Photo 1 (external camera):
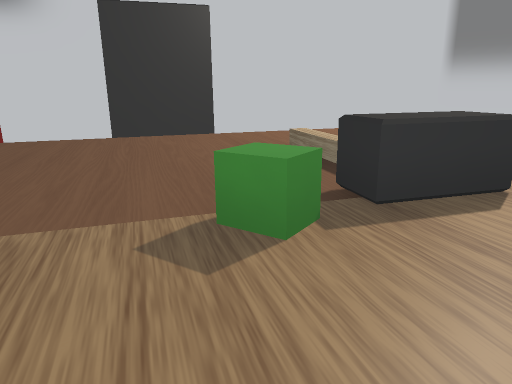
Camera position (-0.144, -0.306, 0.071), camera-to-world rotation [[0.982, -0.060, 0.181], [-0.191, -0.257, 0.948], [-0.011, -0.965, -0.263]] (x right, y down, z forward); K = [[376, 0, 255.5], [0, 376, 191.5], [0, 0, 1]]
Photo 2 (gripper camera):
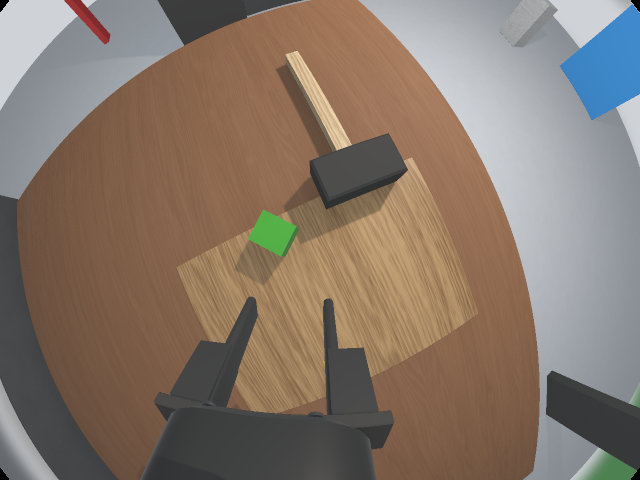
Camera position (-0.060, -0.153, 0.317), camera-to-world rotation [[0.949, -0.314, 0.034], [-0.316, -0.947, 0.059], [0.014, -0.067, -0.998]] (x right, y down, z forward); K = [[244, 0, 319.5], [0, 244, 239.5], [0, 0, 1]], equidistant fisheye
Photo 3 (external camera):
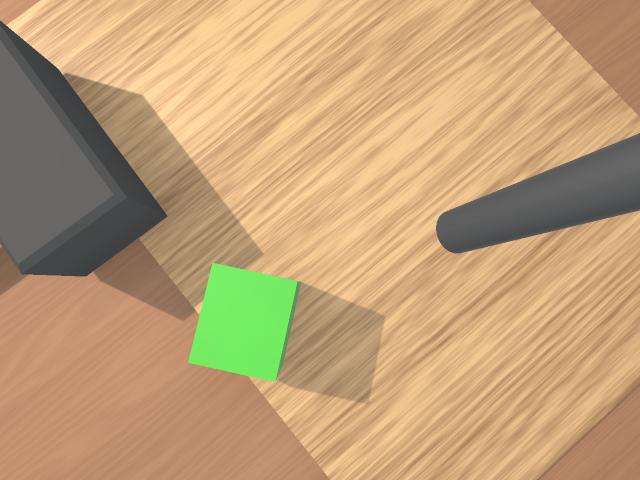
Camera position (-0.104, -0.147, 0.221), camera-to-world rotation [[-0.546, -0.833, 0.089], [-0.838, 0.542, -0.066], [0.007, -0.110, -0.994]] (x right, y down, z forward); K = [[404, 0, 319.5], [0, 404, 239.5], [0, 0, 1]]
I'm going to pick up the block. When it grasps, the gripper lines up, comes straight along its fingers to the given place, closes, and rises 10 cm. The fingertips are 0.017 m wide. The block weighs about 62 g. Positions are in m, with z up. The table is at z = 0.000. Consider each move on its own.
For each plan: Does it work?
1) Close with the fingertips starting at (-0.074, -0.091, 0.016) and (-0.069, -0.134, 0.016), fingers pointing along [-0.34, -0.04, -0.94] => No
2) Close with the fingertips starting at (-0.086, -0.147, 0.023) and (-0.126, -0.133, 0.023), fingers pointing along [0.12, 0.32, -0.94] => No
